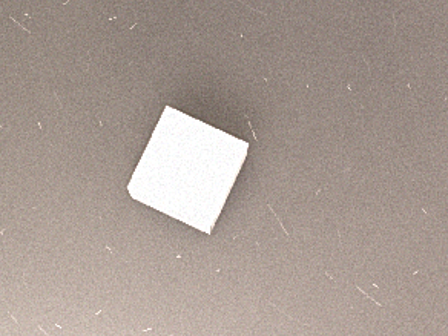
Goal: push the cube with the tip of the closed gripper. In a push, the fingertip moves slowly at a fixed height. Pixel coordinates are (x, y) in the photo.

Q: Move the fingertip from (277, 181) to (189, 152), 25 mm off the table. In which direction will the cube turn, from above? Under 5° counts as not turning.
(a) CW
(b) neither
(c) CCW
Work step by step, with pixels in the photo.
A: In the photo, it goes mostly left.
The center of mass is at (188, 171).
The push's line passes above the center of mass.
Pushing left, above the center of mass, turns it counterclockwise.
Answer: c
